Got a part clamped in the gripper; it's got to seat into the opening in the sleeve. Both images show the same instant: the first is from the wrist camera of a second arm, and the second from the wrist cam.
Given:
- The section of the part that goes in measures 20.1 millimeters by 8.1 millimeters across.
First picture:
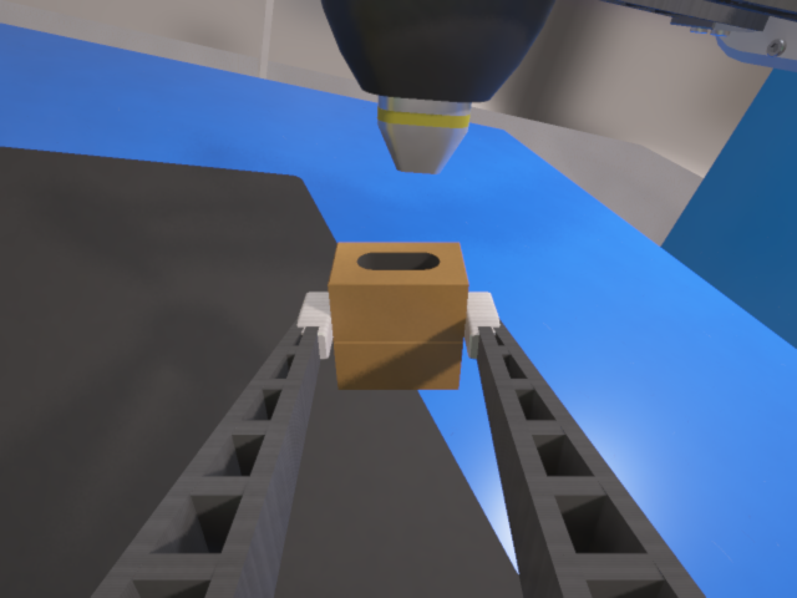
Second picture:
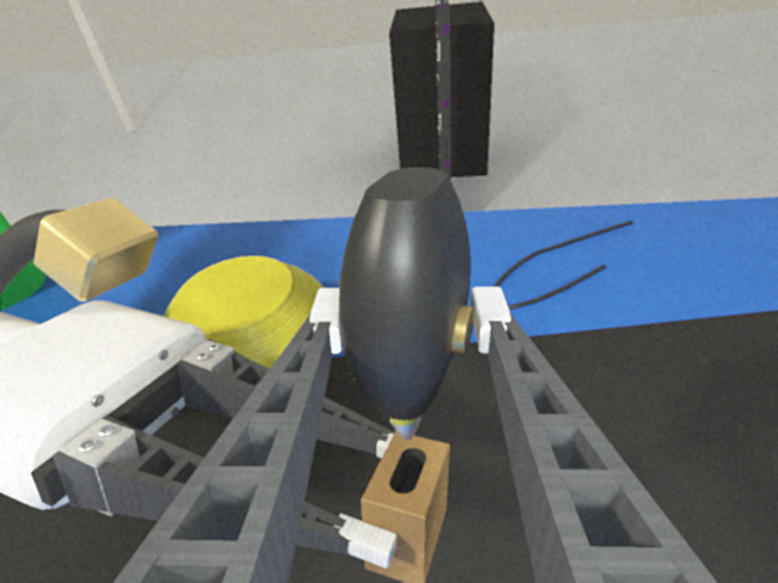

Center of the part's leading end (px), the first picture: (418, 170)
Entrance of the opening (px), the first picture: (398, 260)
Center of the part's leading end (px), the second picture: (410, 428)
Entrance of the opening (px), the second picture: (408, 469)
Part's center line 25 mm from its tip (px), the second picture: (409, 366)
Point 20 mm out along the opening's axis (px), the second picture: (408, 424)
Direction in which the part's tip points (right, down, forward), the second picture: [0.03, 0.87, 0.49]
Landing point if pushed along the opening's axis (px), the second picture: (409, 481)
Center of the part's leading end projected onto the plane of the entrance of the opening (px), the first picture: (416, 257)

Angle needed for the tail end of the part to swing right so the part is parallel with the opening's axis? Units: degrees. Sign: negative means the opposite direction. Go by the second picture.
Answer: 1

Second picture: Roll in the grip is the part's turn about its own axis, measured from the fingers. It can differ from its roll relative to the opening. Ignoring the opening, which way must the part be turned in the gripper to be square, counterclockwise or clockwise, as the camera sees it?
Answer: It must be turned counterclockwise in the gripper.

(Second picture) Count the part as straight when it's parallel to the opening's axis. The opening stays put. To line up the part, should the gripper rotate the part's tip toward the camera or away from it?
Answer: Rotate the tip 4° toward the camera.

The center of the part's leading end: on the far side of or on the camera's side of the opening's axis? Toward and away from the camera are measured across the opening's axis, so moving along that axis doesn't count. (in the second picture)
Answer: Camera's side

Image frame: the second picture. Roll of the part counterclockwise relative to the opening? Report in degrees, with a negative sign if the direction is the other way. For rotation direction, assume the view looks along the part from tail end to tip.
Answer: -1

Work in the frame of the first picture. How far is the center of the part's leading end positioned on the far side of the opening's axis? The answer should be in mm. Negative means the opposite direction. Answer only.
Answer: 2.1

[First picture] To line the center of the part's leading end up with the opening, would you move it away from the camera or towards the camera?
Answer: Towards
